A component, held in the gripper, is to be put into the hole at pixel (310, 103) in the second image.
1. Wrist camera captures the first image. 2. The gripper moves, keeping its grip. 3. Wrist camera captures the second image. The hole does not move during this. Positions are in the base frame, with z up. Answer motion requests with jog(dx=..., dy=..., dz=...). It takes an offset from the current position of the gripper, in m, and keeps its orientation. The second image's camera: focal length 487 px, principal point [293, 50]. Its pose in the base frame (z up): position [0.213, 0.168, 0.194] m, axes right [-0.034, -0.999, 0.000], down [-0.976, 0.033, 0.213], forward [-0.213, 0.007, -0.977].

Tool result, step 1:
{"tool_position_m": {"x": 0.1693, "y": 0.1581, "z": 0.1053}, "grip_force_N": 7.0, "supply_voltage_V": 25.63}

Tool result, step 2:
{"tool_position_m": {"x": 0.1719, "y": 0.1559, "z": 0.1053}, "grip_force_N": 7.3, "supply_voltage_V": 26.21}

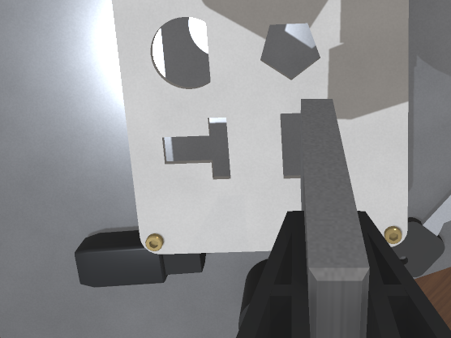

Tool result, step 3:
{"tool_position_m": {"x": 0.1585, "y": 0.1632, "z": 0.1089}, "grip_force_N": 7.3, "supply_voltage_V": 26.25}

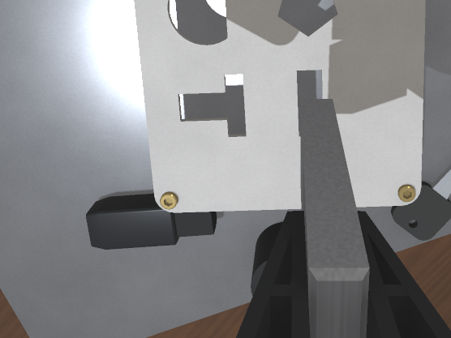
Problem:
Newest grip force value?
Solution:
7.3 N
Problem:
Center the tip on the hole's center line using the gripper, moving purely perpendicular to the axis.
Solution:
jog(dx=-0.0025, dy=0.0004, dz=0.0000)
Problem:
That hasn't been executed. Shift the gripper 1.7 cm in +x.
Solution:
jog(dx=0.0170, dy=0.0000, dz=0.0000)
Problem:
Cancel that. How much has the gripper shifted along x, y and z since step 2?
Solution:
{"x": -0.0134, "y": 0.0073, "z": 0.0036}
